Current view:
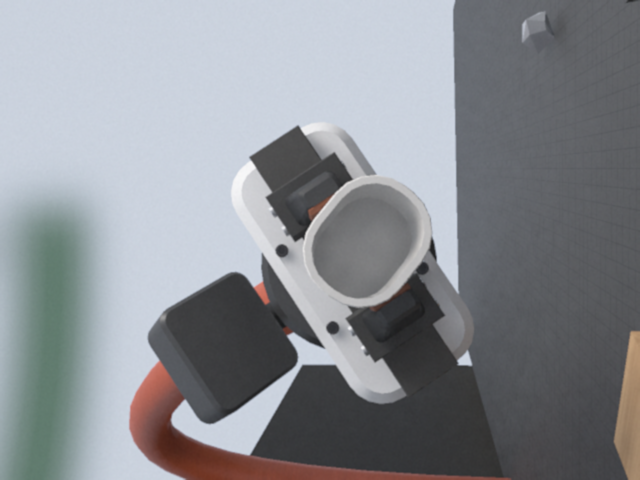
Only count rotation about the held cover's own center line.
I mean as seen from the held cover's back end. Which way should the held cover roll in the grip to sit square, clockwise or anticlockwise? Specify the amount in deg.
Anticlockwise, 17°
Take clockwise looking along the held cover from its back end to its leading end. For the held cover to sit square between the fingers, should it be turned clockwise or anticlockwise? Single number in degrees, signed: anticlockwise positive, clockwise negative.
17
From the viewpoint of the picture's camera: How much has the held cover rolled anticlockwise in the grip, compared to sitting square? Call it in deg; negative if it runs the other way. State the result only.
17
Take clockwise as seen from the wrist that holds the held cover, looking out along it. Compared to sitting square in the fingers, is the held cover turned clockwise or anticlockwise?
Clockwise
